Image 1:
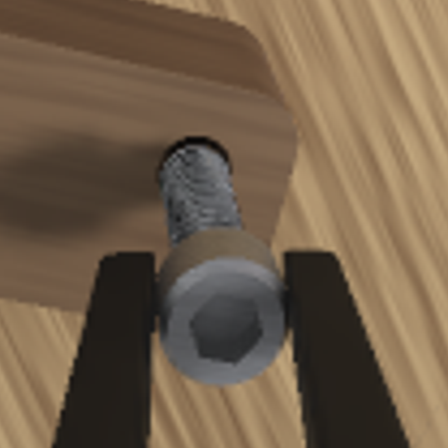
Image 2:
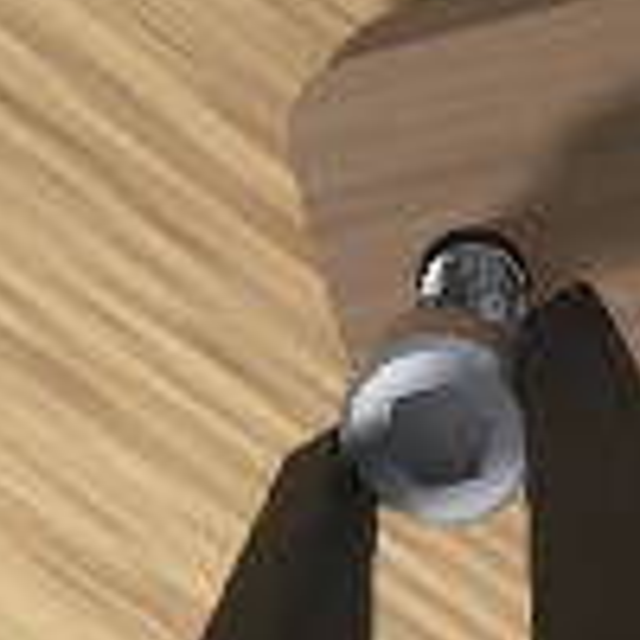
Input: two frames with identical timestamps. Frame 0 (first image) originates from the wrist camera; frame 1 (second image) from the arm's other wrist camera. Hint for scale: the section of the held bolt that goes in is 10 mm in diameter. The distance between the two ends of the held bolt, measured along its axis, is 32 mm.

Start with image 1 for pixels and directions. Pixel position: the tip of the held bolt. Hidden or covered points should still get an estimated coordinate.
x=194, y=176

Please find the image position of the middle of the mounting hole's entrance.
x=194, y=172

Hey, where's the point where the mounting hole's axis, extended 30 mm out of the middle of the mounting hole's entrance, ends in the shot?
x=224, y=311

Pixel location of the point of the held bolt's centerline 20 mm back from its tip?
x=212, y=264

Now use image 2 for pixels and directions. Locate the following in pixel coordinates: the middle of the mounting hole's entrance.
x=473, y=282

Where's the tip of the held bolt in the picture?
x=476, y=291

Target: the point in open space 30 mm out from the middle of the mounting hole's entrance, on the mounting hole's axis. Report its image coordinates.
x=436, y=414

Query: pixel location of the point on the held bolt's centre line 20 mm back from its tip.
x=453, y=375

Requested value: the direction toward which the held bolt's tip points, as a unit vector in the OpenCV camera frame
[0.11, -0.16, 0.98]

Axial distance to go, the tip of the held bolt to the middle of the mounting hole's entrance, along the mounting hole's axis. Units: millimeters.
1.9 mm

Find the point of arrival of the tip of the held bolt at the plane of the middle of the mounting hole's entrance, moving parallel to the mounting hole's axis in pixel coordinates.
x=477, y=284

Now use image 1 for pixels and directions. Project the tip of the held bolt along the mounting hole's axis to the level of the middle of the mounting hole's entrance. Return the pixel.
x=192, y=169
